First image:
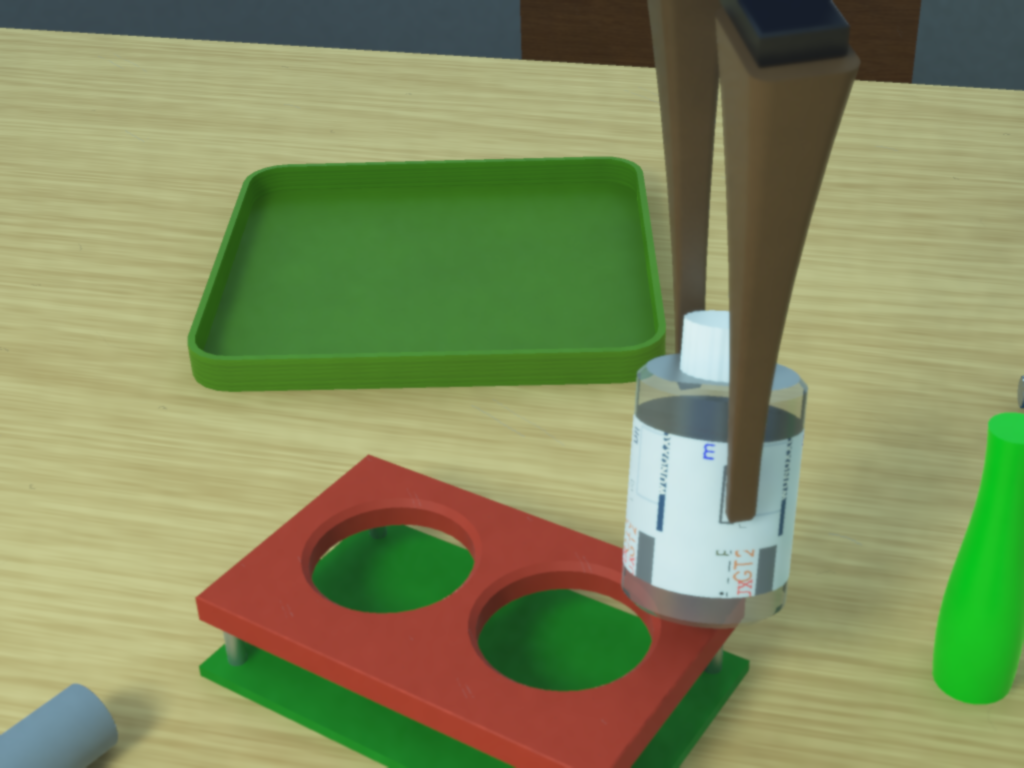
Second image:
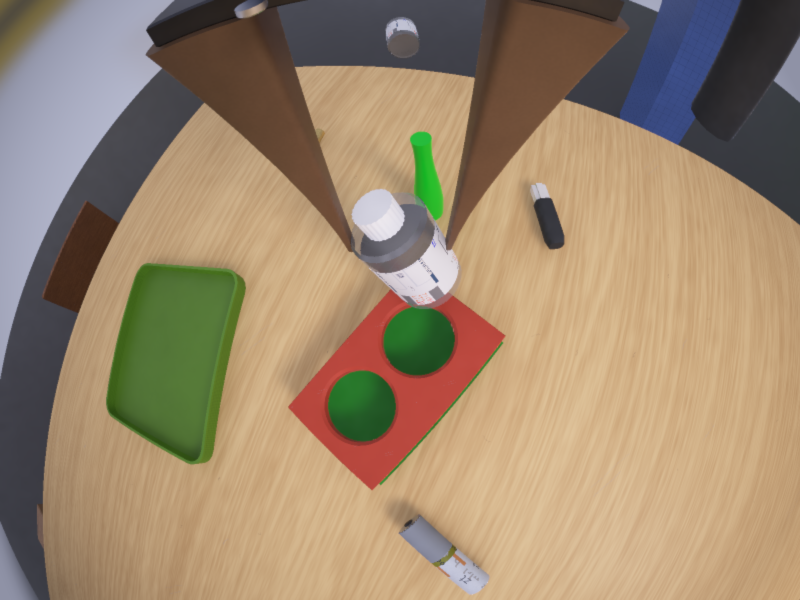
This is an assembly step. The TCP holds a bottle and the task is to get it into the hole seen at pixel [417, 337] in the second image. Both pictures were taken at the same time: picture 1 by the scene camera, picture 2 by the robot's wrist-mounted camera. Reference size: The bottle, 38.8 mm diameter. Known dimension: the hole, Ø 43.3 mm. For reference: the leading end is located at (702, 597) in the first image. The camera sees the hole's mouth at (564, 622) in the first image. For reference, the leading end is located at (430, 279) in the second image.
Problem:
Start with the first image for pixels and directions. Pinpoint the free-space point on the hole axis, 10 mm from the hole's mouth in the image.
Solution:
(563, 591)

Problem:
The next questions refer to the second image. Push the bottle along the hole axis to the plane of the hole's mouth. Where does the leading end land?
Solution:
(431, 285)

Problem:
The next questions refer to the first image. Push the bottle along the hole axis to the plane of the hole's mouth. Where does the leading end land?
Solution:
(700, 631)

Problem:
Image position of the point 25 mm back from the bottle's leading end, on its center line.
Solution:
(711, 498)

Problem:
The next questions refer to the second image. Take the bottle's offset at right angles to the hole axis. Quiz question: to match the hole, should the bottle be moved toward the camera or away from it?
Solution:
Toward it

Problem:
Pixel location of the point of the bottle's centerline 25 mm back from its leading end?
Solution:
(412, 257)

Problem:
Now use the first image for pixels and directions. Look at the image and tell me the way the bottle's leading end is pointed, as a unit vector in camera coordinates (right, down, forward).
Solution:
[-0.05, 0.96, 0.26]

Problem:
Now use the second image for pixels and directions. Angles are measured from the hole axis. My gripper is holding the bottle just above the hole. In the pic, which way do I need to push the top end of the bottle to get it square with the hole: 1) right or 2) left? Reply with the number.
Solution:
1

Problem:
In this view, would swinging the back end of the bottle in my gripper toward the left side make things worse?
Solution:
Yes

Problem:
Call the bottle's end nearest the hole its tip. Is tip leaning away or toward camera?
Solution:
toward

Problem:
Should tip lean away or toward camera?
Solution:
away
